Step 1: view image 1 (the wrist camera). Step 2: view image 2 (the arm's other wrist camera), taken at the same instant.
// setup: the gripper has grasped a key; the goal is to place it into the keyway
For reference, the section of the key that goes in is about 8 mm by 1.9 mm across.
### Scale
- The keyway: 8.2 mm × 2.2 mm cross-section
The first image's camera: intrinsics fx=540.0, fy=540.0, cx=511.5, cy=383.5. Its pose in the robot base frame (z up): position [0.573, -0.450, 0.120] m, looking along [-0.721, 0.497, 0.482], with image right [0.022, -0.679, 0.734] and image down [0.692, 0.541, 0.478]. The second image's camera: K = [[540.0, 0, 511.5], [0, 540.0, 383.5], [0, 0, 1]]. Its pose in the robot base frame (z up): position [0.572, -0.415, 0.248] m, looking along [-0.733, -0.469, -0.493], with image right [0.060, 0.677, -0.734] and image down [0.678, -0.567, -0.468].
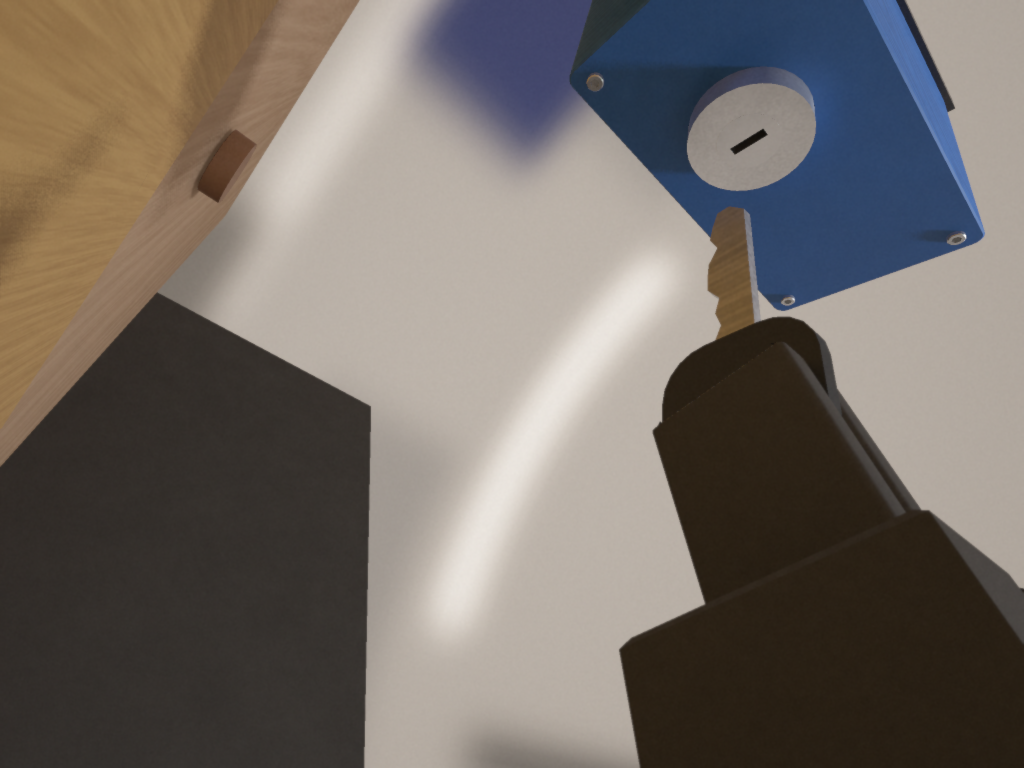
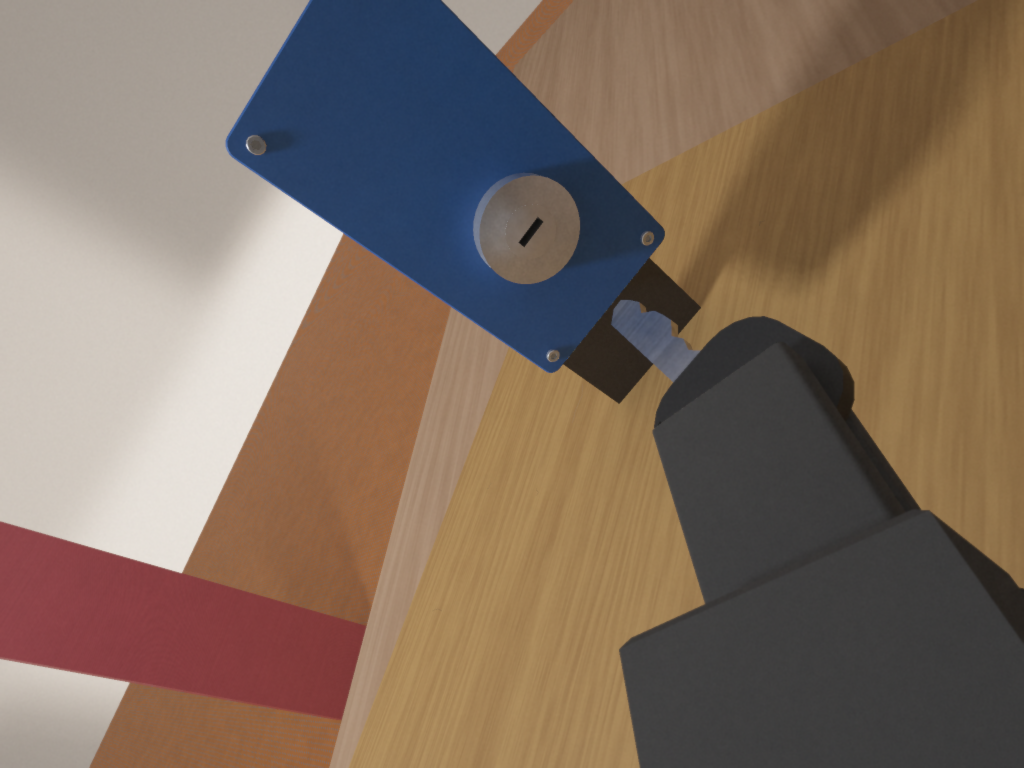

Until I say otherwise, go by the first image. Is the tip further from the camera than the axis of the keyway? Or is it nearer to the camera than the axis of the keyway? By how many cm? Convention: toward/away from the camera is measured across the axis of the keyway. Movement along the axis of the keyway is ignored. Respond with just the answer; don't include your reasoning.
Nearer, 1.1 cm
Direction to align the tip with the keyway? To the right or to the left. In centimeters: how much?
Right, 0.4 cm
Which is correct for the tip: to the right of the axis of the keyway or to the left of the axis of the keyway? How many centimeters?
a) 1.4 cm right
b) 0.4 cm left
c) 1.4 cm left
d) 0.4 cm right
b
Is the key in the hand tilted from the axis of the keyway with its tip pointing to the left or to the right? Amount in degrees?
Left, 4 degrees
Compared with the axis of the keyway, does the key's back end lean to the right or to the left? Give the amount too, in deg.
Right, 4 degrees
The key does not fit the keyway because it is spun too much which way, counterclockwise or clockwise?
counterclockwise
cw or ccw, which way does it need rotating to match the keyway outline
cw
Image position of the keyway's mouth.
[748, 141]
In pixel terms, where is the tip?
[726, 213]
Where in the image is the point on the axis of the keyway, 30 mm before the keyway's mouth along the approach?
[748, 231]
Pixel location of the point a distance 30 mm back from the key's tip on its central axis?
[734, 339]
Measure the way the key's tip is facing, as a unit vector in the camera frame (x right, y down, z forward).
[0.16, -0.83, 0.53]
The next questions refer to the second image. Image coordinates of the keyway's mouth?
[530, 232]
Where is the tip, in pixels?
[620, 306]
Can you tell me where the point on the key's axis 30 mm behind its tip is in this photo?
[695, 368]
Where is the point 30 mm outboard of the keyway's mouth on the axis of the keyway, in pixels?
[576, 259]
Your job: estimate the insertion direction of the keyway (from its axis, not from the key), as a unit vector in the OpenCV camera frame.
[-0.30, -0.43, 0.85]
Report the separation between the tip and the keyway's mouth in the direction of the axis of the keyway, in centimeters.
3.7 cm
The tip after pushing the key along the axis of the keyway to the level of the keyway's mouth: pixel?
[557, 264]
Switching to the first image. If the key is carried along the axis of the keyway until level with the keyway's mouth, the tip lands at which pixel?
[729, 100]
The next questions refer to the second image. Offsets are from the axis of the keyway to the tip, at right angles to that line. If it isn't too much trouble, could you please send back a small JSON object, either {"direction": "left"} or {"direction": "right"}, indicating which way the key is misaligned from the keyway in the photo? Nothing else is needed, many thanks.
{"direction": "right"}
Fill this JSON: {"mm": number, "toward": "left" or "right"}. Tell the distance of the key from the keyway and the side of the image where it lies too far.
{"mm": 8, "toward": "right"}
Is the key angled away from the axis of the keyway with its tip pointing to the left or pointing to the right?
Right
